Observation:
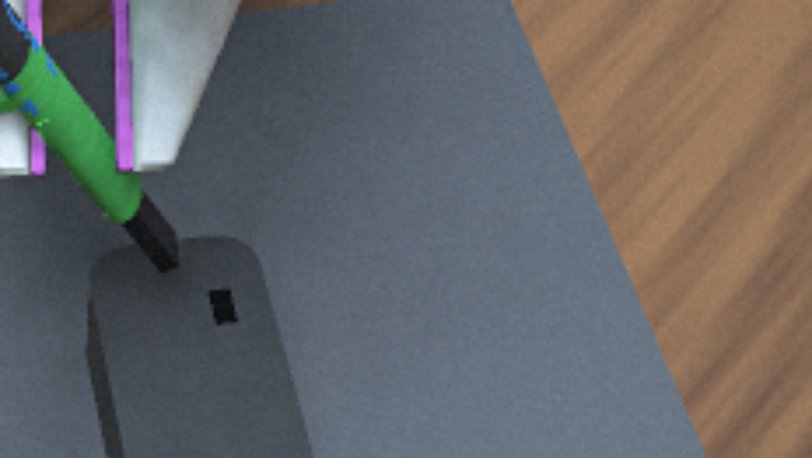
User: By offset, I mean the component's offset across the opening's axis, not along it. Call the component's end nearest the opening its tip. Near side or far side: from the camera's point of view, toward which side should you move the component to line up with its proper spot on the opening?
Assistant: Far side
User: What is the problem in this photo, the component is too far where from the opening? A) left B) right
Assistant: A
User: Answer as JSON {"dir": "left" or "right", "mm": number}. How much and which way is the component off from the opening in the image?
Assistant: {"dir": "left", "mm": 8}
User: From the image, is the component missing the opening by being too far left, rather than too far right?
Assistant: Yes
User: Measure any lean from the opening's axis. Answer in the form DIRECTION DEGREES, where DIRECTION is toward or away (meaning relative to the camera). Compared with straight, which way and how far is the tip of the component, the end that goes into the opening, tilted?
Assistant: away 10
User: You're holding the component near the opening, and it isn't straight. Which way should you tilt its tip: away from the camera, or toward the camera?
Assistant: toward
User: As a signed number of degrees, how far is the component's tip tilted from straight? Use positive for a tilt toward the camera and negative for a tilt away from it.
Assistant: -10°
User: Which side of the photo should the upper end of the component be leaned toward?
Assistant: The right.
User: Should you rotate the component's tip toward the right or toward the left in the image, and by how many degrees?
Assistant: Toward the left, 25°
